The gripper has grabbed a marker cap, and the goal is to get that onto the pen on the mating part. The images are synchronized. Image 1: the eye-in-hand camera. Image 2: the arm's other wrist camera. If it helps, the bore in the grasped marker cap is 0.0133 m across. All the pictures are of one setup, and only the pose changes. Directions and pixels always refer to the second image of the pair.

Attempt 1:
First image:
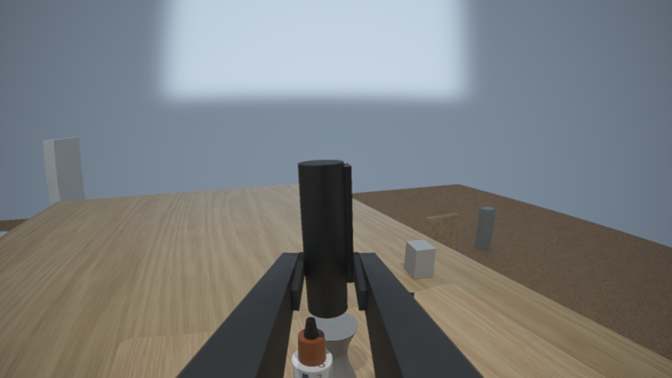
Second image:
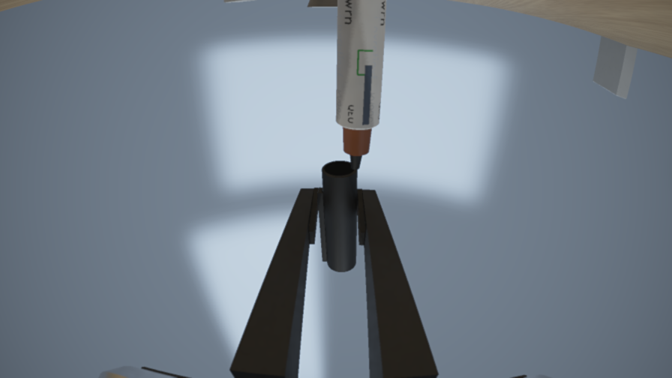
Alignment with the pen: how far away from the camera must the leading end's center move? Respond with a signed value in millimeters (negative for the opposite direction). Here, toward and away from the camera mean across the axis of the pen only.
-4.1
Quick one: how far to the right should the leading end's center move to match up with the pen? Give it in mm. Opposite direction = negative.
6.7
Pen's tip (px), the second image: [355, 167]
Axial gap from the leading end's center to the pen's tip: 2.7 mm

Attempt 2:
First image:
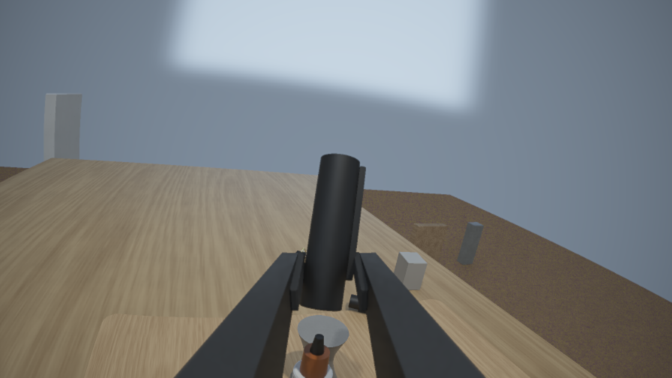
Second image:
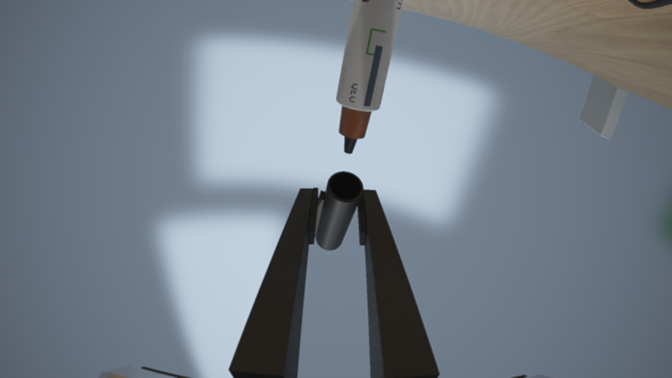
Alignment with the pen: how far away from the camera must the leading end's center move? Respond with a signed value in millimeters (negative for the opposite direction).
1.1
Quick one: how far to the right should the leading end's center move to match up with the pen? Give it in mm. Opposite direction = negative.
-1.8
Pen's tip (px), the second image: [348, 152]
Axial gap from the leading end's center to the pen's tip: 14.9 mm

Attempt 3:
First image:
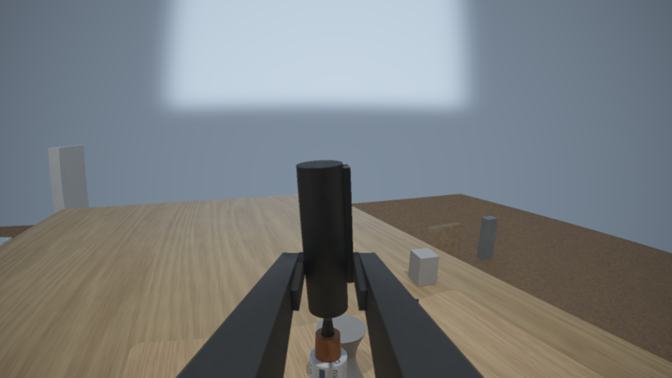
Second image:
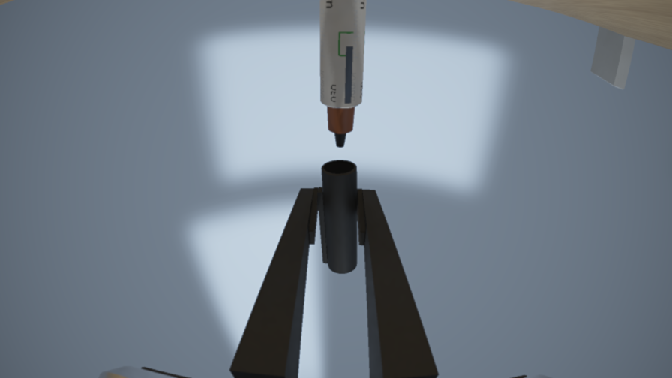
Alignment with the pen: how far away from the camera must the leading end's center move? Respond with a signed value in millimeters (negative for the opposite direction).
4.3
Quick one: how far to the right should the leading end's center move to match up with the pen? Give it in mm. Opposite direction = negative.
0.3
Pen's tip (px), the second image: [340, 145]
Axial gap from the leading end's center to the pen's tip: 8.0 mm
